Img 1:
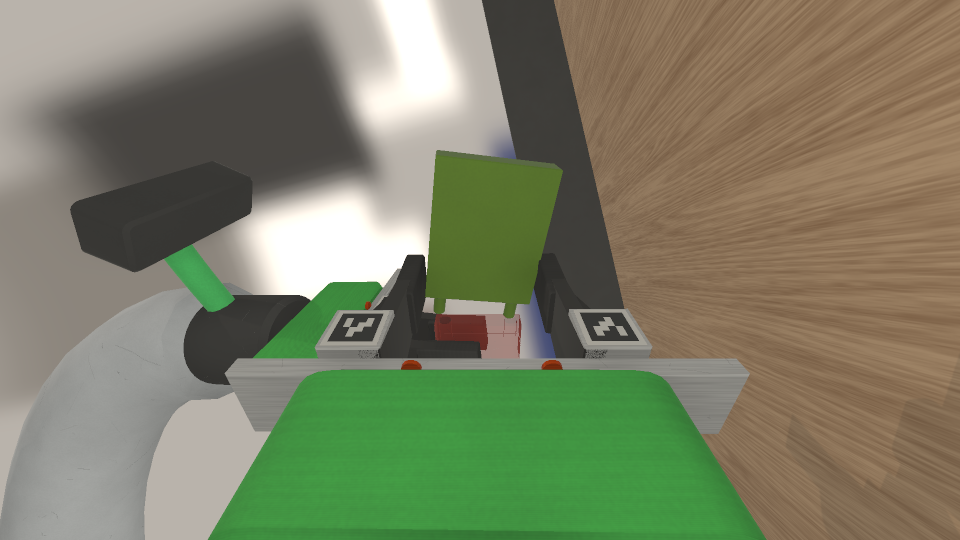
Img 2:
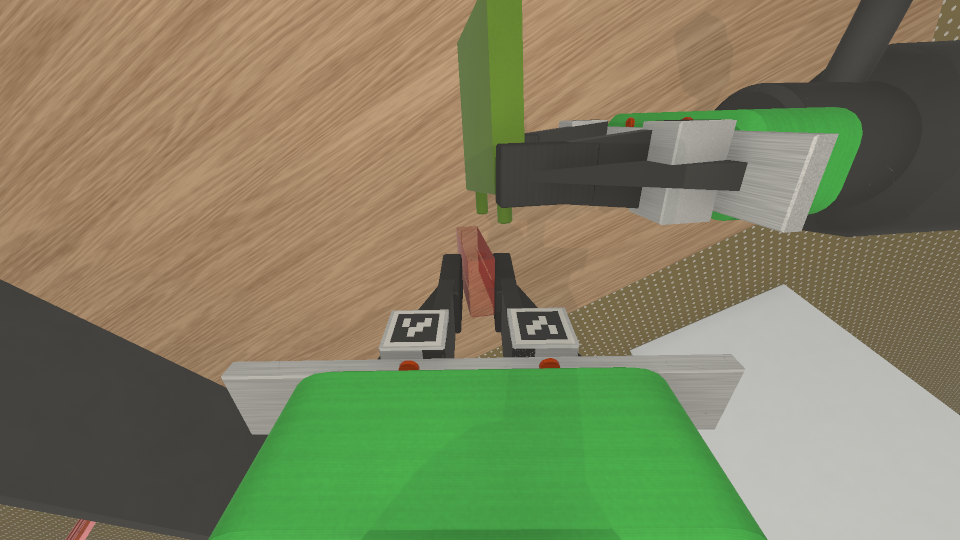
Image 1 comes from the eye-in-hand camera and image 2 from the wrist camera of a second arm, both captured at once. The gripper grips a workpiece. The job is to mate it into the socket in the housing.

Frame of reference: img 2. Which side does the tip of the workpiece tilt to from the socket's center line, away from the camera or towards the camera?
towards
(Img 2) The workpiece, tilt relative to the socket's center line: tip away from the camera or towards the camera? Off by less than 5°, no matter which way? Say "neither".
towards
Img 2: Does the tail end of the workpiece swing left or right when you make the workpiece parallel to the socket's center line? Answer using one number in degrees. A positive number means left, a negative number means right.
-1
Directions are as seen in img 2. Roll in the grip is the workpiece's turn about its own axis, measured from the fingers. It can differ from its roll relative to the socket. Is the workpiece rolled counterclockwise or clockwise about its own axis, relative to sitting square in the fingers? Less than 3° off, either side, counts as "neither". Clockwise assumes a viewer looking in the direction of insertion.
counterclockwise
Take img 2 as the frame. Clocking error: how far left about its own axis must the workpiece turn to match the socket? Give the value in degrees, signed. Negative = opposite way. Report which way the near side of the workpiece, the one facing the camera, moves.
5
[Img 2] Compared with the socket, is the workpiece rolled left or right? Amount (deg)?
right, 5°
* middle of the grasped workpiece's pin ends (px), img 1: (474, 313)
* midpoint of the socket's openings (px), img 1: (477, 319)
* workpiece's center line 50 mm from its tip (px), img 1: (490, 209)
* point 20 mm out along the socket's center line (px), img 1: (477, 285)
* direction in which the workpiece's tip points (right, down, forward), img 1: [-0.12, 0.87, 0.47]
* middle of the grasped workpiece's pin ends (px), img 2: (492, 217)
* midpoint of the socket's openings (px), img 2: (473, 241)
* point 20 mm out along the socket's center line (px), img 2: (471, 192)
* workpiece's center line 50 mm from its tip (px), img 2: (486, 78)
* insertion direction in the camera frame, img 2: [0.04, 0.91, 0.40]
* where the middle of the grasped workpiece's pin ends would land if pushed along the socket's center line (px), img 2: (492, 240)
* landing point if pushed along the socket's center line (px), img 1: (474, 330)
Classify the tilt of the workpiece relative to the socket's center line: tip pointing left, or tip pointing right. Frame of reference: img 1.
left
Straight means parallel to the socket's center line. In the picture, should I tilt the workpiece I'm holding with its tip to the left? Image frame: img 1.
No
